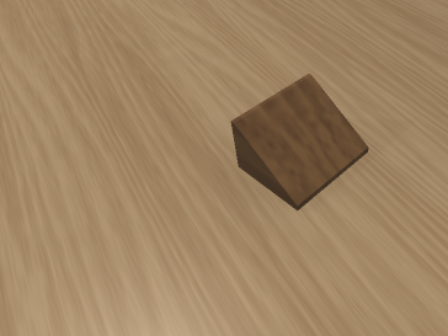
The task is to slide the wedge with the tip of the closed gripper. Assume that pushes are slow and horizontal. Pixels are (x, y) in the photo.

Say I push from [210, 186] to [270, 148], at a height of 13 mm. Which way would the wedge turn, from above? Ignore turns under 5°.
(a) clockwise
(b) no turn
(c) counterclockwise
b
